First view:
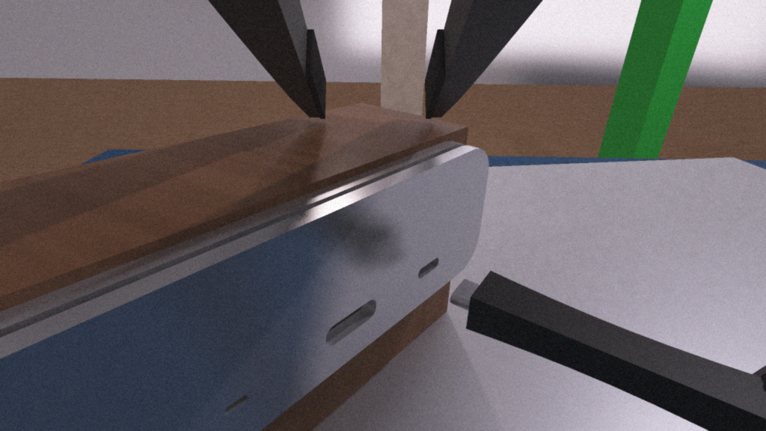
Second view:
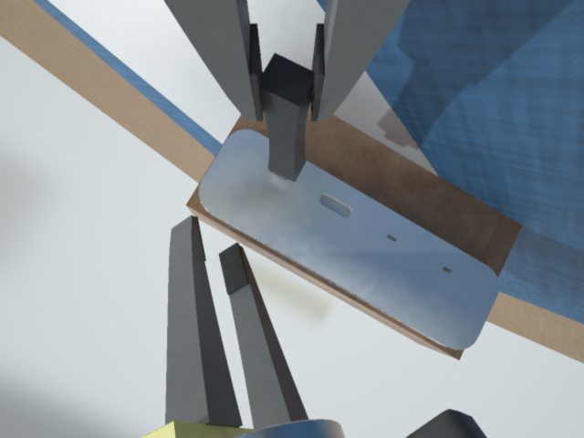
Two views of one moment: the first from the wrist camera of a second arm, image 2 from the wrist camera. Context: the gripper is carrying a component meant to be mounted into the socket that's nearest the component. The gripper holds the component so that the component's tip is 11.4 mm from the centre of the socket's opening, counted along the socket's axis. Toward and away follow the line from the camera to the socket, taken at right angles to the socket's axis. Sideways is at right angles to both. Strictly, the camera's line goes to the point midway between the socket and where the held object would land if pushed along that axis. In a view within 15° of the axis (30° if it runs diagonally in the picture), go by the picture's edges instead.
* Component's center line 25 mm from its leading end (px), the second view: (287, 149)
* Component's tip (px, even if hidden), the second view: (287, 169)
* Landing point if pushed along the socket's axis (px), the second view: (284, 174)
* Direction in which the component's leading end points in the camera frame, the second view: [0.00, 0.18, 0.98]

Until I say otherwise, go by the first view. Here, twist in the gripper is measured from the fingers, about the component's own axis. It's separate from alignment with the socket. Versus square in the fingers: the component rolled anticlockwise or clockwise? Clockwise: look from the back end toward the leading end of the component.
Clockwise

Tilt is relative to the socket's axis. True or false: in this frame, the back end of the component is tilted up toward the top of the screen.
True

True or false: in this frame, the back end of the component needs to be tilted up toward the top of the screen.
False

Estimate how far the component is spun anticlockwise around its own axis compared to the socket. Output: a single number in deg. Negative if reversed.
1
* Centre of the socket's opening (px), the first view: (428, 268)
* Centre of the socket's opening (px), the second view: (279, 172)
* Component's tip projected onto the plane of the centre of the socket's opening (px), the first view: (423, 272)

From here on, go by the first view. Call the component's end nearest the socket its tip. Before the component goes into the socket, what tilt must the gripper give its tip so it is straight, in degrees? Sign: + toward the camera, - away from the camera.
-6°

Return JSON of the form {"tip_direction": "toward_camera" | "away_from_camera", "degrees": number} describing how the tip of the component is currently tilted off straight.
{"tip_direction": "toward_camera", "degrees": 6}
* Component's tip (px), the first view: (457, 290)
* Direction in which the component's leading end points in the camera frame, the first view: [-0.81, -0.28, 0.51]
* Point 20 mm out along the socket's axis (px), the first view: (491, 299)
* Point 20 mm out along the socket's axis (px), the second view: (283, 162)

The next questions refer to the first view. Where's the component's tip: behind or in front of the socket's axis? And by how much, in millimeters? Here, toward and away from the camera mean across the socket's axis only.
1.6 mm in front

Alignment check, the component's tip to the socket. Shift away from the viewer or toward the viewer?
Away
